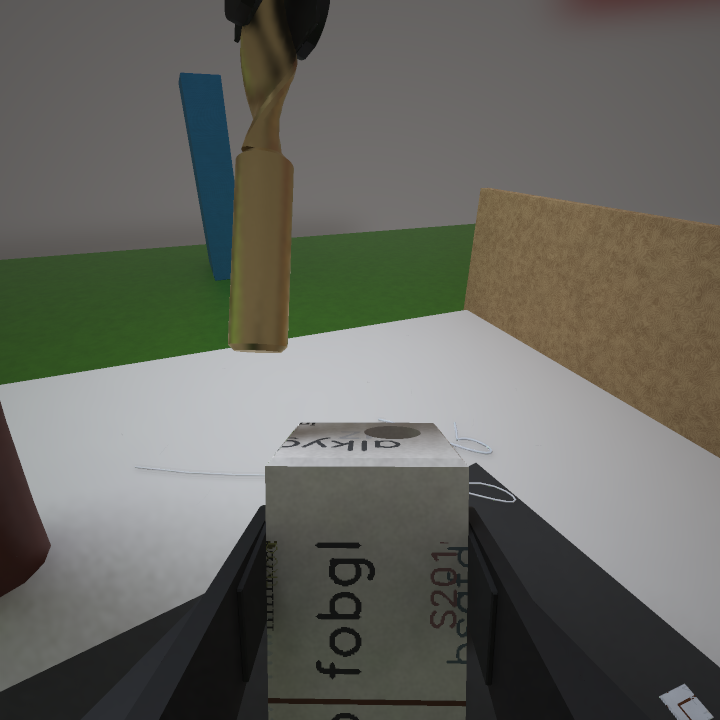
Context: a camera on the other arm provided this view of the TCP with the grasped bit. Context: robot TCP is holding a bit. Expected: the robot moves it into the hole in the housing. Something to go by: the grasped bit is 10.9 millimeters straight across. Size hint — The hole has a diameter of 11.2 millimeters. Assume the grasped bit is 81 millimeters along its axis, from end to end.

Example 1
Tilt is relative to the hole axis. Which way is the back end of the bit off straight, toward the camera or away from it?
Away from the camera, by 5.3°.
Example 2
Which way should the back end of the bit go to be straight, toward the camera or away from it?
Toward the camera, by 5.3°.
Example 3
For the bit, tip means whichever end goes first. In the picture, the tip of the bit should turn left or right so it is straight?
right
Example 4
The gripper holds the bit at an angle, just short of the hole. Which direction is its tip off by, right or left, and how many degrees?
Left, 2.0 degrees
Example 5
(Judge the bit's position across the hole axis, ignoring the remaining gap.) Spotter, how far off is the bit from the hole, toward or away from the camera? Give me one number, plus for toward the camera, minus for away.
+1.6 mm
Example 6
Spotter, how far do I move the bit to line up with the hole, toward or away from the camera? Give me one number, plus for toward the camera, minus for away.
-1.6 mm
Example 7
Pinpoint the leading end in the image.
[258, 351]
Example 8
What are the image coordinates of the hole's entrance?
[392, 432]
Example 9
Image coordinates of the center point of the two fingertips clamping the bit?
[275, 32]
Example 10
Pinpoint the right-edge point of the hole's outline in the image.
[420, 431]
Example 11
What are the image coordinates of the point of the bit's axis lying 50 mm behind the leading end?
[267, 91]
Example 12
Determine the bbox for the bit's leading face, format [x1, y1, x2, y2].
[233, 350, 281, 353]
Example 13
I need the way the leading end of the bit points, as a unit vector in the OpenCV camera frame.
[-0.03, 1.00, -0.04]
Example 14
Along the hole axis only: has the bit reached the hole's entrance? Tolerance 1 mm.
No
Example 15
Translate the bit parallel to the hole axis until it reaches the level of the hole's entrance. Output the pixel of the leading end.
[259, 436]
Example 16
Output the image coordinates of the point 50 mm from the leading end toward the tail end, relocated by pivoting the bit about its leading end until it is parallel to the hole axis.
[254, 74]
